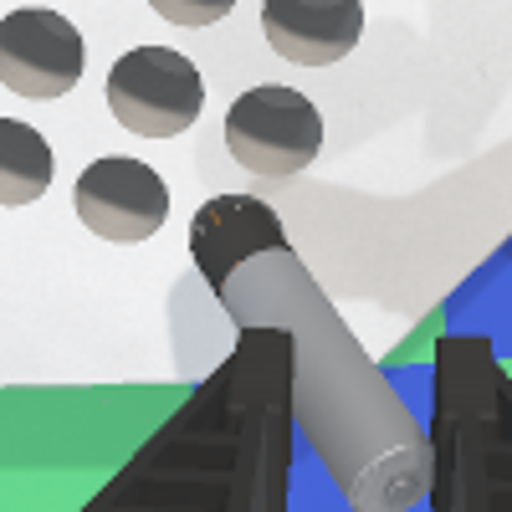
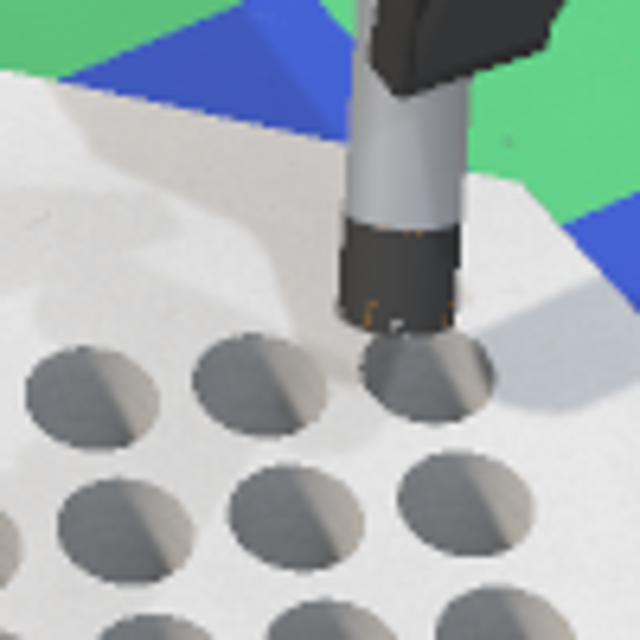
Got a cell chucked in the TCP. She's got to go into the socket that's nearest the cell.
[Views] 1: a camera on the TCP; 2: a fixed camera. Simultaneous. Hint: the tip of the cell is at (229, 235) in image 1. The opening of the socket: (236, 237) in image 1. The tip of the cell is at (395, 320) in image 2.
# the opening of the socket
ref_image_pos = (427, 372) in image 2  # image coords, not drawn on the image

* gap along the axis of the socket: 9.2 mm
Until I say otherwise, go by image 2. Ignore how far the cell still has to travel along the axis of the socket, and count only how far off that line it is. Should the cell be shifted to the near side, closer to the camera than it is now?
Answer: No
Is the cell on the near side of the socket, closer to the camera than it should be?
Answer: Yes
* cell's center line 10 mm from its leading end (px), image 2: (402, 213)
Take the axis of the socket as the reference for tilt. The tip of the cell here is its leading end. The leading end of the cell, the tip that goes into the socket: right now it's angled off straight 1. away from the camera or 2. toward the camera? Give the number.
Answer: 2
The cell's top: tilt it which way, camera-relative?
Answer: Toward the camera.
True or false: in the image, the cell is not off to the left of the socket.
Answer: False
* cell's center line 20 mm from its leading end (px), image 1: (299, 338)
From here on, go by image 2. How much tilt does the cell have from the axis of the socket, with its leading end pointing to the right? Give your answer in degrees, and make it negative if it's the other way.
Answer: 7
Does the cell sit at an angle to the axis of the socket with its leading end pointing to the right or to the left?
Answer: right
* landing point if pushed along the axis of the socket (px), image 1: (236, 204)
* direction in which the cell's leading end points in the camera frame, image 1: [-0.43, -0.52, 0.74]
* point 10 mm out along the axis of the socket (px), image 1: (229, 272)
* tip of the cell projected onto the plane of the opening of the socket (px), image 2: (382, 387)
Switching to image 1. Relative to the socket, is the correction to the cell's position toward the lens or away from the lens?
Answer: Away from the lens
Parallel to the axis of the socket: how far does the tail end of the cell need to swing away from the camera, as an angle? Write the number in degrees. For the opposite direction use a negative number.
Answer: -8
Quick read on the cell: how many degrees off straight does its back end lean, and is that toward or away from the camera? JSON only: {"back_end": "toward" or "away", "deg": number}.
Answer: {"back_end": "away", "deg": 8}
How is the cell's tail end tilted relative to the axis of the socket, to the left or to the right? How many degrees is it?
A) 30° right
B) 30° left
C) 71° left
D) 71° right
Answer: A
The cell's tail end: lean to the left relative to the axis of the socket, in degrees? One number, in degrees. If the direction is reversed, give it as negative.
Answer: -30
